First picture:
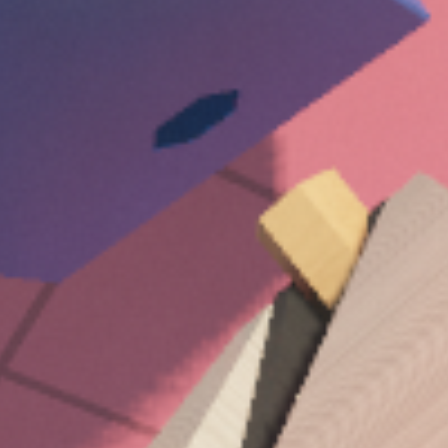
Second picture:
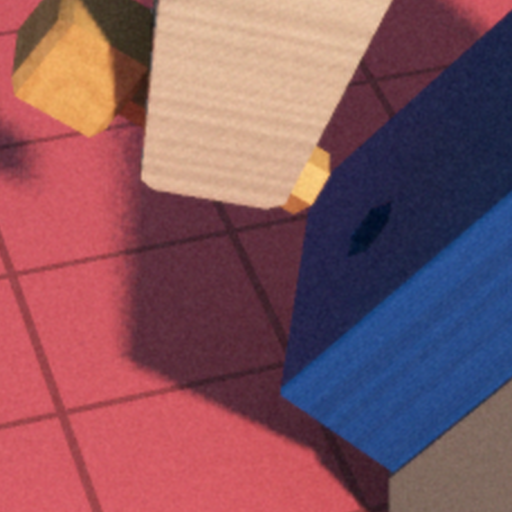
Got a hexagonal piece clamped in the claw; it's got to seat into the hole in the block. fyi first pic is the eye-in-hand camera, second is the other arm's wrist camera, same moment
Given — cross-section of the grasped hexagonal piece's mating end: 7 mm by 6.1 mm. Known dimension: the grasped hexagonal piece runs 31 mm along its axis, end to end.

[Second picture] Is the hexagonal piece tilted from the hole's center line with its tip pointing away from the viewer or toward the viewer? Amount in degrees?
away, 3 deg

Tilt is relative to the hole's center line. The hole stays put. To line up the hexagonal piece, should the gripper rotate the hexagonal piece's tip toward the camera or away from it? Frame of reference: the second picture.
Rotate the tip 3° toward the camera.

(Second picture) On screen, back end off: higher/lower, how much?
Lower, 6°

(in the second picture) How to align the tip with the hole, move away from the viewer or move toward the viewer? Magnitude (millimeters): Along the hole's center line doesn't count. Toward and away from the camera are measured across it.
away, 3.8 mm

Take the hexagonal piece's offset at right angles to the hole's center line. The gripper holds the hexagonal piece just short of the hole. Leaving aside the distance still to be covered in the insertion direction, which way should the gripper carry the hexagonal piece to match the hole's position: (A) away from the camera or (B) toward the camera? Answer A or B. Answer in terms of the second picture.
A
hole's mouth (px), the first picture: (196, 120)
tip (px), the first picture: (294, 202)
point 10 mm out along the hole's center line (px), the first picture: (272, 241)
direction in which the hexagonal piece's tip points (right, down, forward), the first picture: [-0.63, -0.77, 0.08]
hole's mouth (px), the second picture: (369, 228)
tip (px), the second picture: (310, 183)
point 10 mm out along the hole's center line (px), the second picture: (294, 172)
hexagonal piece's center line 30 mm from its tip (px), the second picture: (49, 32)
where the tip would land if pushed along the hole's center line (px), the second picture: (380, 235)
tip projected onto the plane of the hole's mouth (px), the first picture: (222, 88)
